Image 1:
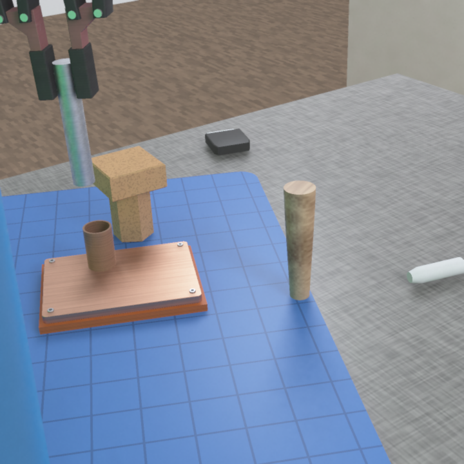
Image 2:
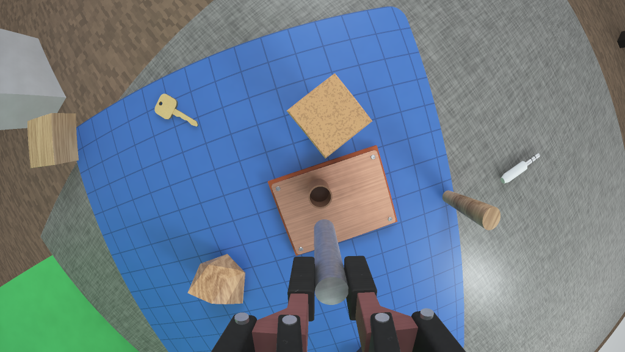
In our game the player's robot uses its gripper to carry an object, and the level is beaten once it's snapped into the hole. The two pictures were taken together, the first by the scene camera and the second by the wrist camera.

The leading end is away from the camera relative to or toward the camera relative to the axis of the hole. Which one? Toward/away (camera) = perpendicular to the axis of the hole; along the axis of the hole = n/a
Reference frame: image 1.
toward
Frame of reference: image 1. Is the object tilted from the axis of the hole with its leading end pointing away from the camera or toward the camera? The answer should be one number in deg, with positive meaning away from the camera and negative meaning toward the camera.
-2
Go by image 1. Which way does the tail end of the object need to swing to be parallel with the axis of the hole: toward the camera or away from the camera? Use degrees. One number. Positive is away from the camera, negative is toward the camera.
-2
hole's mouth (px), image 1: (96, 226)
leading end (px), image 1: (84, 182)
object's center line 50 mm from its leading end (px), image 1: (71, 106)
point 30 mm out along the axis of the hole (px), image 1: (91, 186)
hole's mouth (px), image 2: (320, 196)
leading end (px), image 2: (324, 229)
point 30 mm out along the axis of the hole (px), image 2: (322, 207)
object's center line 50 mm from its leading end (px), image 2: (328, 261)
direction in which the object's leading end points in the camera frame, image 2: [-0.01, -0.16, 0.99]
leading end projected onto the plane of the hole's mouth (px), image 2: (320, 212)
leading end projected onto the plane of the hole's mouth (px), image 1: (92, 235)
